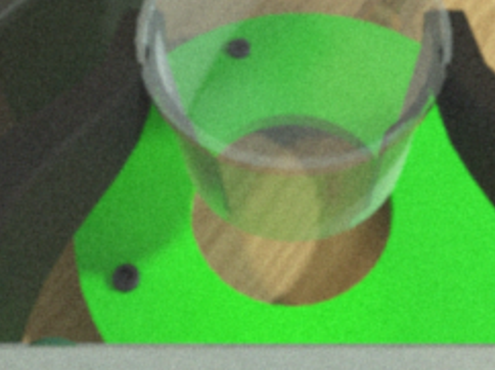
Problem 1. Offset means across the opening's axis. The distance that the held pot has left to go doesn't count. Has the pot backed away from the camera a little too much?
No
